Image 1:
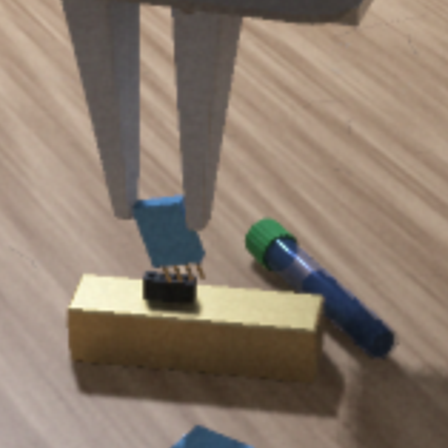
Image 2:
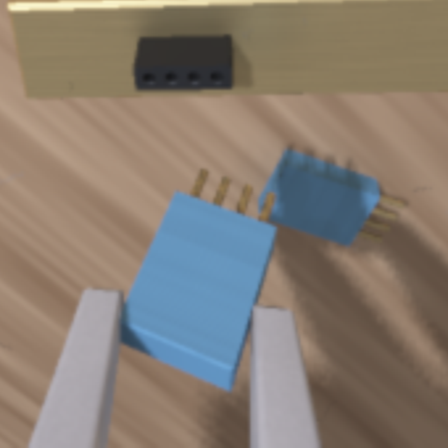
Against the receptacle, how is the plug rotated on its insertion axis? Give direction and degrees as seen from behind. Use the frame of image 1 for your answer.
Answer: Clockwise 8°
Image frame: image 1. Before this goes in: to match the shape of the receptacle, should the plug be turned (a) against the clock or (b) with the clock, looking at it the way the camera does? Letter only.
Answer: a
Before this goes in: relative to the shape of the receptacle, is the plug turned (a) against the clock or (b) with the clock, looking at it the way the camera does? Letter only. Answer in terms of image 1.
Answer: b
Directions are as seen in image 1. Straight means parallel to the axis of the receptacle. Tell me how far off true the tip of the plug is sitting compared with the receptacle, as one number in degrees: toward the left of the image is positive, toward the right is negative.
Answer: -17°
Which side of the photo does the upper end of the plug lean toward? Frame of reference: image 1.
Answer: The left.
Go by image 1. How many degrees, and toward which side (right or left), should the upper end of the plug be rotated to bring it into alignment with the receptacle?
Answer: 17° to the right
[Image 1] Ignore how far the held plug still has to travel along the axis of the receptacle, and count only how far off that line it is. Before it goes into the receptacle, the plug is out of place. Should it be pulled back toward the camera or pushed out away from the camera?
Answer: Pushed out
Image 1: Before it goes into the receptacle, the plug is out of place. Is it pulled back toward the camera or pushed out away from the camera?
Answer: Pulled back
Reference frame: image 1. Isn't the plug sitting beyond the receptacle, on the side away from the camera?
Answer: No
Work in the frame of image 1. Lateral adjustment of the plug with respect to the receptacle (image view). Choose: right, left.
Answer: Left
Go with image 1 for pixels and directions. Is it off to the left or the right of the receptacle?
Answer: right
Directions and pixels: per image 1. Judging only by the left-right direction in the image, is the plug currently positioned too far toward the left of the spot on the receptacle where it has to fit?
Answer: No
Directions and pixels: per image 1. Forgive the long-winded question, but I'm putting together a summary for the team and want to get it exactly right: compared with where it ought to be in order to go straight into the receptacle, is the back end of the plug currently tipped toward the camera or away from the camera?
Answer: Away
